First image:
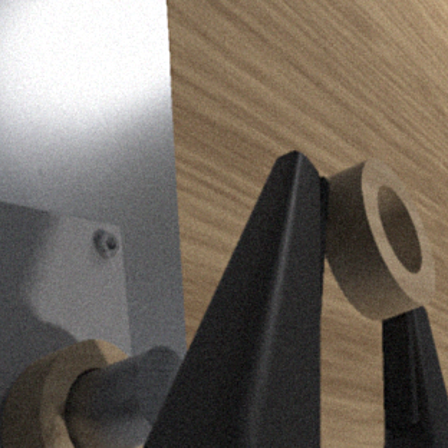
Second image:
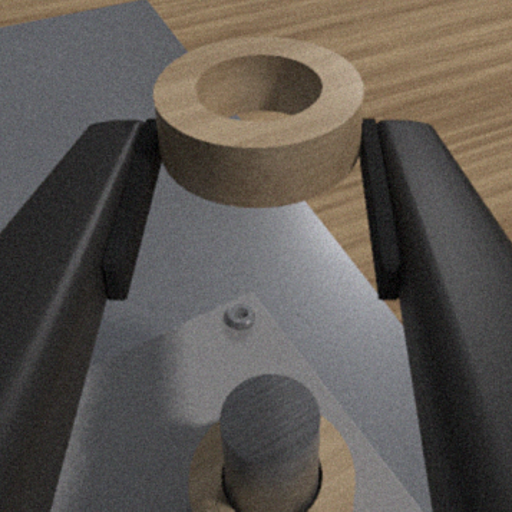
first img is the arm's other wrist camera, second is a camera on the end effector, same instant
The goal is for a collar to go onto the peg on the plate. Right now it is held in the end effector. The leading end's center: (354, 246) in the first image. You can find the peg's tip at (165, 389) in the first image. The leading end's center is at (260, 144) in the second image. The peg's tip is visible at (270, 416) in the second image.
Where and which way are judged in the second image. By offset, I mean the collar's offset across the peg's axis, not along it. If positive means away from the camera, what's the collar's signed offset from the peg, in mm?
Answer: +14.6 mm
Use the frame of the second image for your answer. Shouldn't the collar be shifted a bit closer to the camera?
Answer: Yes
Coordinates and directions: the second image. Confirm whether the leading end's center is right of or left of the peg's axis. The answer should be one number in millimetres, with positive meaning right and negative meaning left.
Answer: -0.1
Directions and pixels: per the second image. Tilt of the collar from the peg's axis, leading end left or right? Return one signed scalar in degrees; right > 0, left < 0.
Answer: 0
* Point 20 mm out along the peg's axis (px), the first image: (263, 353)
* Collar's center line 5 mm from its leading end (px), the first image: (380, 236)
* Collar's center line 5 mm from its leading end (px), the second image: (259, 112)
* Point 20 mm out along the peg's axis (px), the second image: (267, 322)
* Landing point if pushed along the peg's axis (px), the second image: (266, 333)
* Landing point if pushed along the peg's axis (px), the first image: (183, 315)
